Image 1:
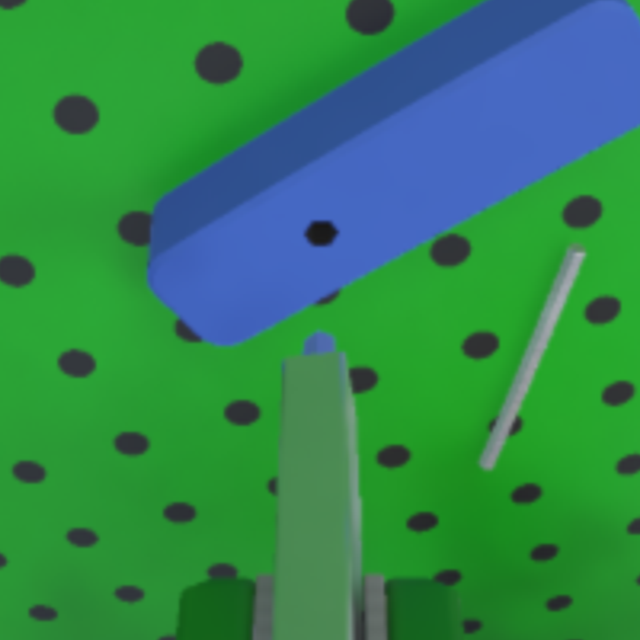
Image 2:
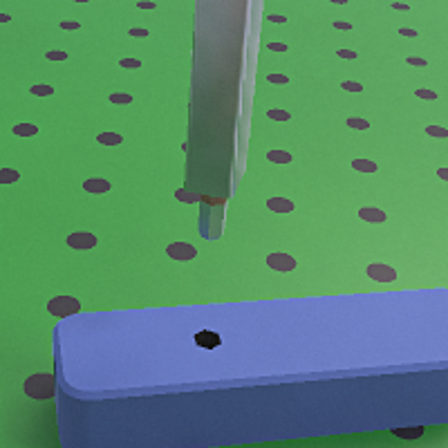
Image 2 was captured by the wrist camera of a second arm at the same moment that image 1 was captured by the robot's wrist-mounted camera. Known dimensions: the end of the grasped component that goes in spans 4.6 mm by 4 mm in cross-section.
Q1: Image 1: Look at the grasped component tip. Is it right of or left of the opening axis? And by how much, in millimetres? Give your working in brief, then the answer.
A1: Tip at (320, 341), opening at (321, 233)
Gap along the axis ≈ 22.7 mm
Pushed straight in, it lands at (309, 235)
Its miss has a component of 11.5 px left
Scale that way ≈ 6.88 px/mm
Offset = 11.5 / 6.88 = 1.7 mm
Answer: Left, 1.7 mm

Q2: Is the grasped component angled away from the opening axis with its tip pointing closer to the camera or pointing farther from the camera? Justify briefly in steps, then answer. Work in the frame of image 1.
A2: If it were straight, the grasped component would be seen about 43° from end-on
It's seen about 37° from end-on
Its back end leans 43 - 37 = 6° closer to the camera, so its tip points farther from the camera
Answer: Farther

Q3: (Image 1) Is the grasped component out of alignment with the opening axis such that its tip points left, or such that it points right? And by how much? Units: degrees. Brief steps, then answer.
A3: Tip at (320, 341)
30 mm back along its center line: (320, 508)
If it were straight, that would be at (337, 524)
The difference has a component of 15.5 px left
At about 9.14 px/mm, that's 15.5 / 9.14 = 1.7 mm
Its back end leans asin(1.7 / 30) = 3° that way, so its tip points right
Answer: Right, 3°
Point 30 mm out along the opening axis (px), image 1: (337, 378)
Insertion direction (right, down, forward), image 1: [-0.06, -0.68, 0.73]
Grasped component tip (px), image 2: (210, 235)
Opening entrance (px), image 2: (207, 339)
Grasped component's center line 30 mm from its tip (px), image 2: (226, 51)
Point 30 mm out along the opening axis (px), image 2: (225, 200)
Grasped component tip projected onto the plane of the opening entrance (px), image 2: (198, 337)

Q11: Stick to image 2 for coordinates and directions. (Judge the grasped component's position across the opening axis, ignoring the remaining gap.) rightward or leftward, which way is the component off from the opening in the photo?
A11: leftward

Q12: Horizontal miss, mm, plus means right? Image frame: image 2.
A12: -1.7 mm

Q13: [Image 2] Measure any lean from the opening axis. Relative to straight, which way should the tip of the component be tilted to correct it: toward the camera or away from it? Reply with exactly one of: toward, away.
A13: away

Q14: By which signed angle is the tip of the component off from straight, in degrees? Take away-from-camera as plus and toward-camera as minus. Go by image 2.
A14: -6°
